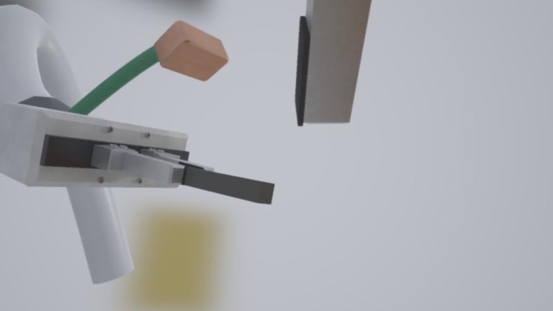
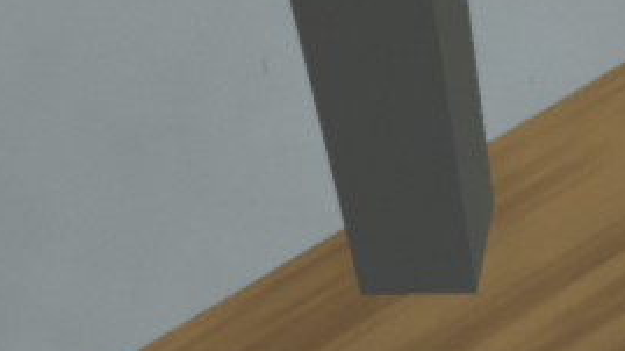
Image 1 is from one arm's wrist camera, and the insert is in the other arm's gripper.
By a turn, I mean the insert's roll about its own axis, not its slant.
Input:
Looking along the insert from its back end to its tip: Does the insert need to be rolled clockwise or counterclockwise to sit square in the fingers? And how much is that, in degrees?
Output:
clockwise, 4°

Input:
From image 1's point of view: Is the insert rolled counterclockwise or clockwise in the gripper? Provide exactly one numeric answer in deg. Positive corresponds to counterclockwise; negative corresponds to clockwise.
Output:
-4

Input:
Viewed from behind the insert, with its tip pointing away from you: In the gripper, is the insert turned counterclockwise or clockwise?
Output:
counterclockwise
